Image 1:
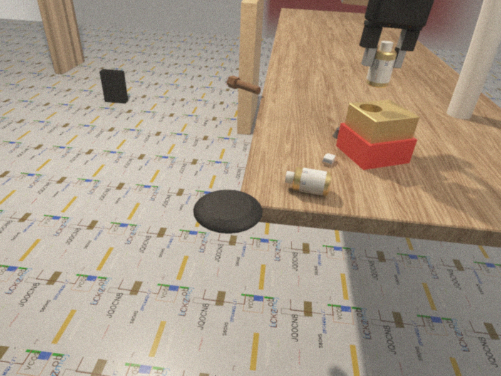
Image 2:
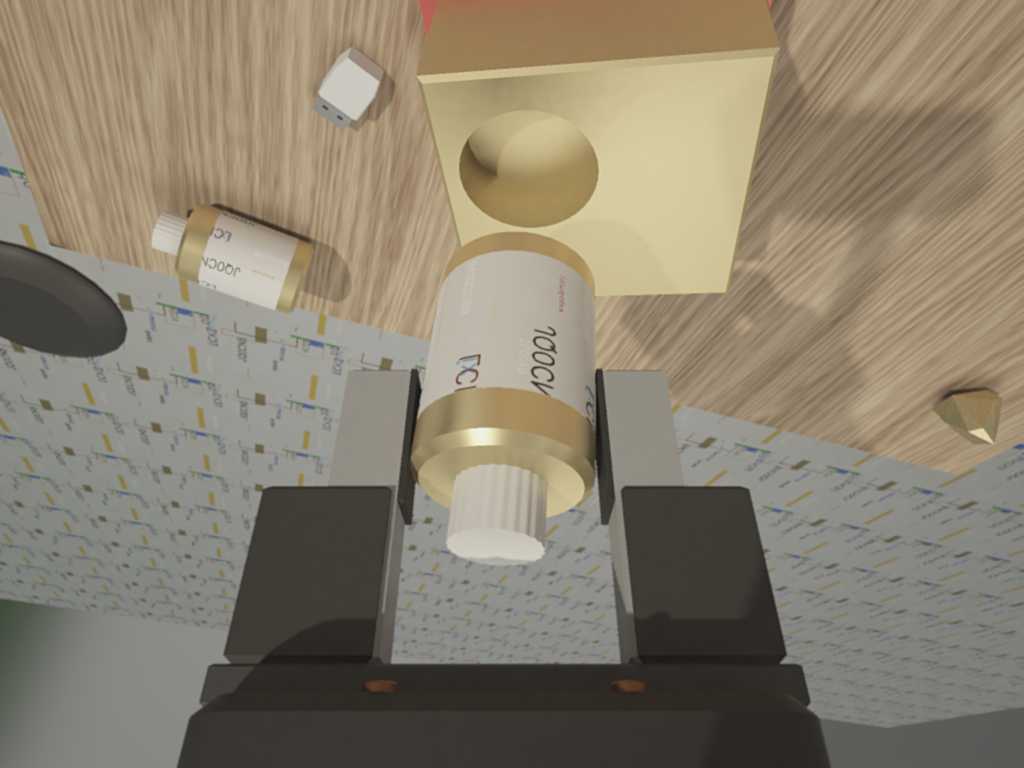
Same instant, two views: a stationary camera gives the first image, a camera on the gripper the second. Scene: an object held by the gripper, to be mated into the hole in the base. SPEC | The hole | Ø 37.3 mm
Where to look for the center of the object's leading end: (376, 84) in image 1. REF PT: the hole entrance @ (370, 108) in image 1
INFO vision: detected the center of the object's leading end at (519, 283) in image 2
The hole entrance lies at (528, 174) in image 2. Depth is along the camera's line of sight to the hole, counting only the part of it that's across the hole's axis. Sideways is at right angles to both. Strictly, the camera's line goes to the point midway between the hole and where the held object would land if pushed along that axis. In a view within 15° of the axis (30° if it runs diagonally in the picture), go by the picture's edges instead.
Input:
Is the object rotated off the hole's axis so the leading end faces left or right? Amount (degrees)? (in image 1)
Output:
0 degrees
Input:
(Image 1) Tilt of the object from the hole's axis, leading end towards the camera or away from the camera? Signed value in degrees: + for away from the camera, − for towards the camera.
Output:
0
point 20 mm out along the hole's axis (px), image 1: (373, 96)
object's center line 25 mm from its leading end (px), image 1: (380, 68)
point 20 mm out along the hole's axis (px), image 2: (523, 225)
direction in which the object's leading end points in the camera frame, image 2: [0.07, -0.81, 0.58]
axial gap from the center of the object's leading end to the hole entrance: 39.4 mm
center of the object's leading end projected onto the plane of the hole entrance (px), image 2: (528, 175)
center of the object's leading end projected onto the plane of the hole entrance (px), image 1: (371, 108)
